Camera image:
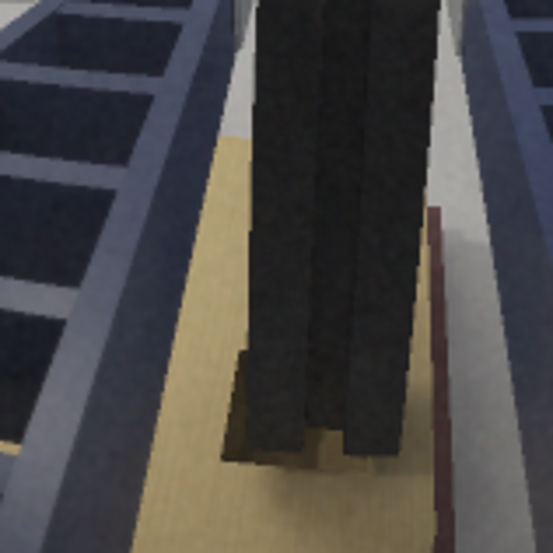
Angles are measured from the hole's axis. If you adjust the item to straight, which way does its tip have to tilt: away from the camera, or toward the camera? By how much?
Away from the camera, 20 degrees
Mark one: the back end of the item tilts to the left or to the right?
right
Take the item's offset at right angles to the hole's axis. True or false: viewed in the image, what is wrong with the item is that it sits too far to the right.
True
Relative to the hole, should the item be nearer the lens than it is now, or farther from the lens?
Farther
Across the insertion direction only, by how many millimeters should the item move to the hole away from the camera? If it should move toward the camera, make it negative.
+2.5 mm
